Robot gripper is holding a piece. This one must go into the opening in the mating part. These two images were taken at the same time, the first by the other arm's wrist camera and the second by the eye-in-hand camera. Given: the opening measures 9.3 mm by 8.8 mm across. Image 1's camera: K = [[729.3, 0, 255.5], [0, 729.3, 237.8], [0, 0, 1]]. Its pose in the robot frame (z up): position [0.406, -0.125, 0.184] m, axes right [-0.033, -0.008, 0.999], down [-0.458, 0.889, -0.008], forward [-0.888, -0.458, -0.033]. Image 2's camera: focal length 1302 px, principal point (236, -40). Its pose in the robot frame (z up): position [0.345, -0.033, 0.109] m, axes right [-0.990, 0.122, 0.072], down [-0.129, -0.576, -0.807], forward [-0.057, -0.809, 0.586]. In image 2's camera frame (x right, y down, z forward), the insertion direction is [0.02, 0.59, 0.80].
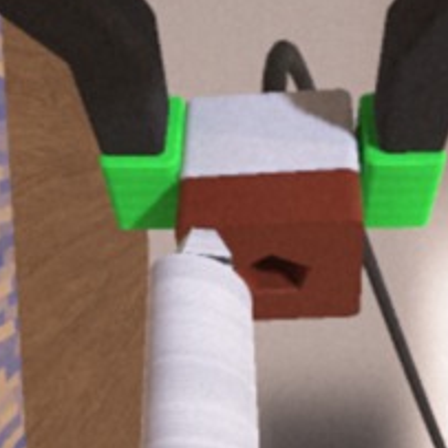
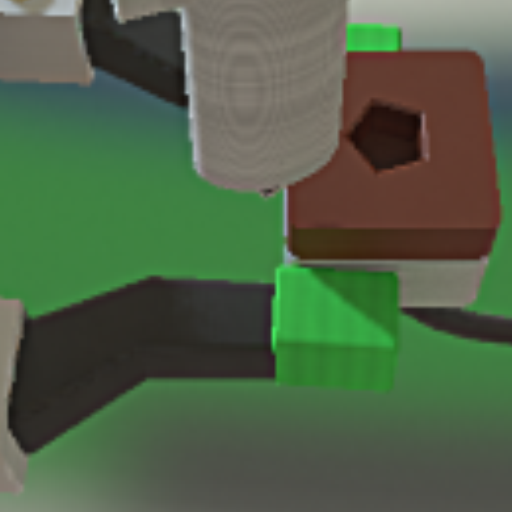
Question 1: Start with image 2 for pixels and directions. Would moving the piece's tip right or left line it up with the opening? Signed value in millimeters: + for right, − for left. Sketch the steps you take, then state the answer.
Tip at (267, 181), opening at (389, 135)
Gap along the axis ≈ 3.5 mm
Pushed straight in, it lands at (267, 195)
Its miss has a component of 117.1 px left
Scale that way ≈ 8.67 px/mm
Offset = 117.1 / 8.67 = 13.5 mm
So: 13.5

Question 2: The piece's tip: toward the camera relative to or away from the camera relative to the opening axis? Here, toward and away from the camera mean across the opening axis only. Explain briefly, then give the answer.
Image 2: tip at (267, 181), opening at (389, 135)
Image 1: tip at (201, 239), opening at (274, 276)
Let g be the gap along the axis, d the offset away from image 2's camera, and s the offset to the right in image 2
s ≈ -13.5 mm
In image 2 it looks -7.2 mm out along the axis: 0.49 g + 0.87 d + 0.08 s = -7.2
In image 1 it looks -4.5 mm out along the axis: 0.84 g + 0.02 d + 0.54 s = -4.5
Solving: g = 3.5 mm, d = -9.0 mm
So: toward

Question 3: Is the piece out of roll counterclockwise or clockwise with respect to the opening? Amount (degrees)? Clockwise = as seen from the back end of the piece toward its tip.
counterclockwise, 17°

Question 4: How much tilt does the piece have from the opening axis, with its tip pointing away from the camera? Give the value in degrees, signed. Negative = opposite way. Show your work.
Tip at (267, 181)
30 mm back along its center line: (266, 20)
If it were straight, that would be at (266, 34)
The difference has a component of 14.4 px away from the camera
At about 8.92 px/mm, that's 14.4 / 8.92 = 1.6 mm
Its back end leans asin(1.6 / 30) = 3° that way, so its tip points toward the camera
So: -3

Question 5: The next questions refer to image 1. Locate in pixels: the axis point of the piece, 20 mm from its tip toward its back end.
(201, 398)

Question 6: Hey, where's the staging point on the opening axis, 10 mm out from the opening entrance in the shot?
(275, 342)

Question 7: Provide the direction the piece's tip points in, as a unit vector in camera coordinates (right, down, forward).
[-0.05, -0.81, 0.58]

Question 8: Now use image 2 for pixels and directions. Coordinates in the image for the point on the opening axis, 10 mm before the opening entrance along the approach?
(395, 91)

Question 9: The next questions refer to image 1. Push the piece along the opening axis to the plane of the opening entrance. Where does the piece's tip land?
(202, 215)

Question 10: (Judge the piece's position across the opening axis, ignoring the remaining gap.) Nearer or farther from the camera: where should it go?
farther
